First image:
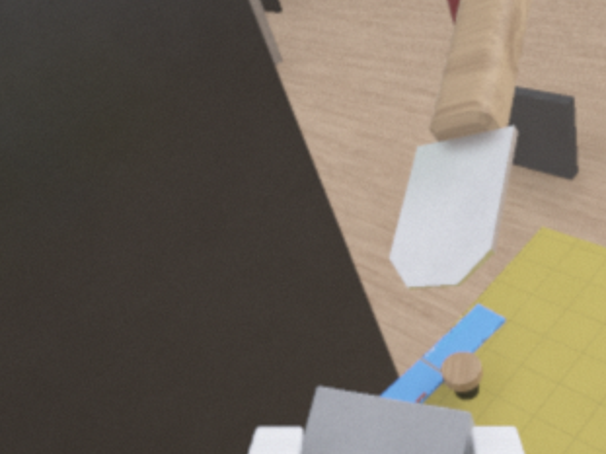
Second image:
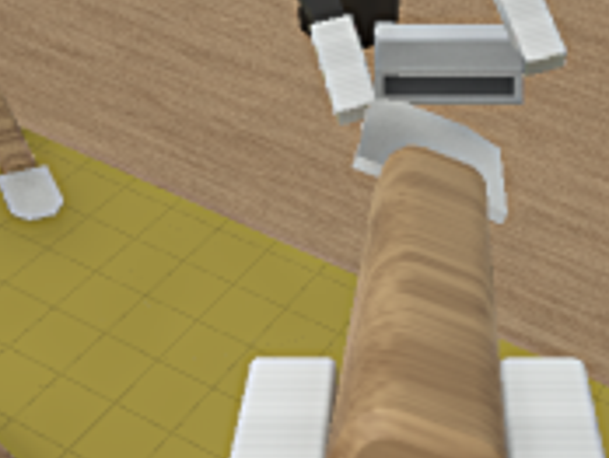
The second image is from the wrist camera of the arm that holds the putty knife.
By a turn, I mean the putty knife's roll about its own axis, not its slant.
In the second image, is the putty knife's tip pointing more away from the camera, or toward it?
Away

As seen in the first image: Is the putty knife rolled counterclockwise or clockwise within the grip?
Counterclockwise

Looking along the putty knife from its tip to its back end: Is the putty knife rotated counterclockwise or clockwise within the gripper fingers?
Counterclockwise

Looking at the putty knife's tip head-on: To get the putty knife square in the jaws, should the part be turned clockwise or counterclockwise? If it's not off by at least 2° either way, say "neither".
Clockwise
